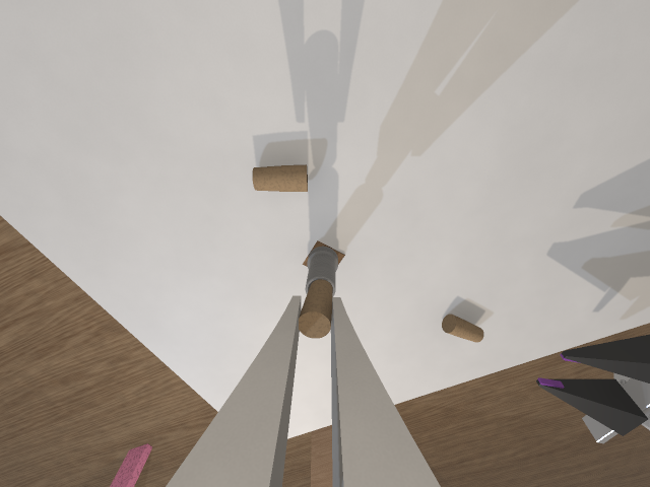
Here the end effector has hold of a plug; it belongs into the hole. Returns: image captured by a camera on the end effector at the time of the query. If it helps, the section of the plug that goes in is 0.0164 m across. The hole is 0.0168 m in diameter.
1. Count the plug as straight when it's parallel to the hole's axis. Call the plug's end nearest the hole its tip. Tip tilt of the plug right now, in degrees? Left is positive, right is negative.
-4°
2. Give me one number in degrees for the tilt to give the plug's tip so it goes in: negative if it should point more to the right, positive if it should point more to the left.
+4°
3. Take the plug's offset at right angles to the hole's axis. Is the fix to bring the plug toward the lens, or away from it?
Away from the lens, 4.5 mm.
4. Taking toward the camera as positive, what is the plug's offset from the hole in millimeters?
4.5 mm
